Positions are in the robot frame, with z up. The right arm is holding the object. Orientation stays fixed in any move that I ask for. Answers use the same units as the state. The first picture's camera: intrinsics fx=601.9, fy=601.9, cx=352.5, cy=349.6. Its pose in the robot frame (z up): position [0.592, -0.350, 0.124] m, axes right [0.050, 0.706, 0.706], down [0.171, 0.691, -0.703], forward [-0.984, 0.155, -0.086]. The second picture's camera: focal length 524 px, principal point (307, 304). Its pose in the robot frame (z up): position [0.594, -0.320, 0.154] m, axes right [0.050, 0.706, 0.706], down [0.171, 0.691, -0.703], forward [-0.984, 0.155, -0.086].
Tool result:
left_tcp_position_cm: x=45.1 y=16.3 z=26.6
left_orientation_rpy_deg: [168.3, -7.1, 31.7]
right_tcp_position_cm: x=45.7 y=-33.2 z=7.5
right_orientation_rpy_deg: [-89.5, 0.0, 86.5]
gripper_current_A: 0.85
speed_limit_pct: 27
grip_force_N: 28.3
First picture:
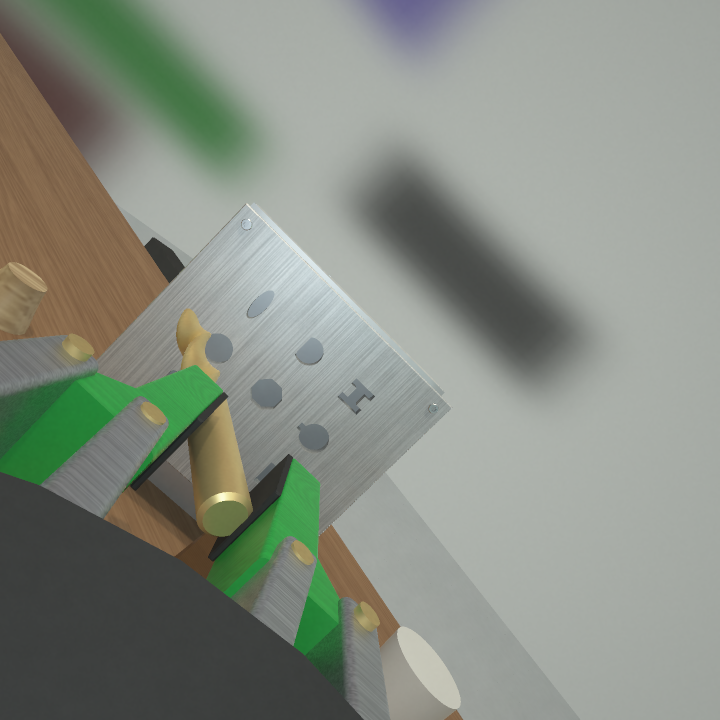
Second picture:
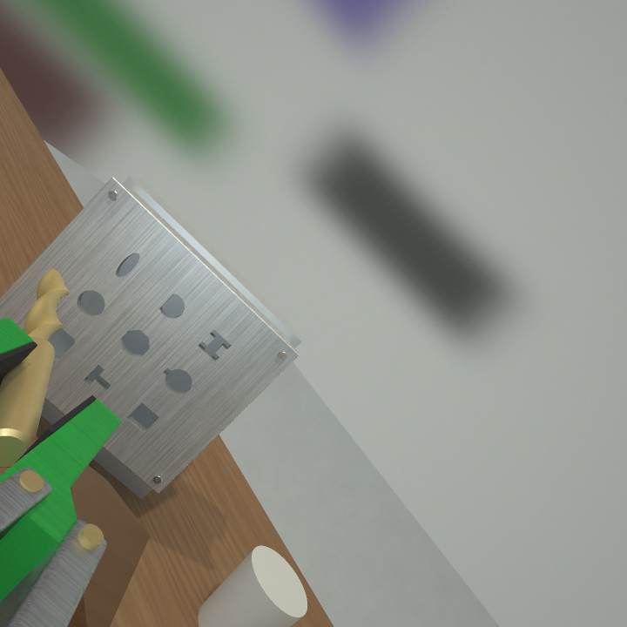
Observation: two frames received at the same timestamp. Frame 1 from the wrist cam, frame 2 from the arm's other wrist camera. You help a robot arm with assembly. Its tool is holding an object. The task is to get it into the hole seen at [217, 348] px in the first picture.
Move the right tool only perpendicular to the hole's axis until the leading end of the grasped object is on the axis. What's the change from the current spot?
x=0.0 y=1.2 z=-0.6
